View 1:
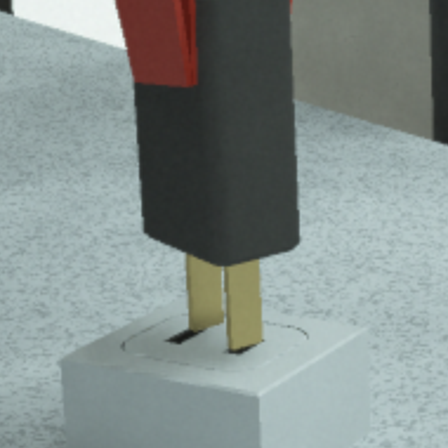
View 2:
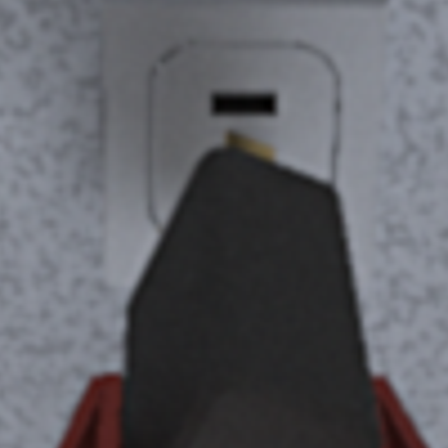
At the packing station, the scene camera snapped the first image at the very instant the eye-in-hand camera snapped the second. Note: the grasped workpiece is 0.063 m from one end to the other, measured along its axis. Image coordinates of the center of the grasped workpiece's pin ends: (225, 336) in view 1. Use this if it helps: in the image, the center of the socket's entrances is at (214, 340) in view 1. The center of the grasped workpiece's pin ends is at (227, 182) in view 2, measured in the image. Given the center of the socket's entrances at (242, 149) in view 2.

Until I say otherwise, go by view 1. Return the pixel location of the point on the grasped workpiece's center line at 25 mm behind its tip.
(218, 198)
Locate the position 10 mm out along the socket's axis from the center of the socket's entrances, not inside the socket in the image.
(212, 286)
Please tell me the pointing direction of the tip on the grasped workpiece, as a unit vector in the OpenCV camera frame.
[0.03, 0.98, 0.22]
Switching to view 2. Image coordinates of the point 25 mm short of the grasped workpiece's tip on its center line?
(233, 289)
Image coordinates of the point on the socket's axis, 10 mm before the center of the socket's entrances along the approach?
(245, 187)
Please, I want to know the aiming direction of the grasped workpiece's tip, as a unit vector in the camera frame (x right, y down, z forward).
[0.02, -0.46, 0.89]
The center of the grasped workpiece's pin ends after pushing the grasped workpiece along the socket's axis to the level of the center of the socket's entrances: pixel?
(227, 174)
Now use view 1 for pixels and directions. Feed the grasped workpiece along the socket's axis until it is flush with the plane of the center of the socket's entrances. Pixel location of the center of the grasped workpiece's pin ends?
(226, 347)
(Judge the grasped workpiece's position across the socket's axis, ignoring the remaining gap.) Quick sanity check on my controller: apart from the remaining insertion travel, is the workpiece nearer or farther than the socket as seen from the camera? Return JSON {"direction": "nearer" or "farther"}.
{"direction": "nearer"}
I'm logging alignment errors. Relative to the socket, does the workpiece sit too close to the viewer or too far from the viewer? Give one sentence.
It sits too close to the viewer.
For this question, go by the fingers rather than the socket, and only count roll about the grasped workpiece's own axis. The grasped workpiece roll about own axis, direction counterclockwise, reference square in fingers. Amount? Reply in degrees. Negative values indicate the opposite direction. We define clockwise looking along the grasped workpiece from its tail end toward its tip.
-24
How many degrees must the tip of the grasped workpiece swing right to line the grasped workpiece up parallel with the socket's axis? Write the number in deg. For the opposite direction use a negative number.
0
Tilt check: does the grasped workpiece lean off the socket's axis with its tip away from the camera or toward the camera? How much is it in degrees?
0°
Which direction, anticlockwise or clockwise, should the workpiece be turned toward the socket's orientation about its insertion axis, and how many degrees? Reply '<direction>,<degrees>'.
anticlockwise,24
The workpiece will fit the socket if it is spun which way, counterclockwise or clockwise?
counterclockwise
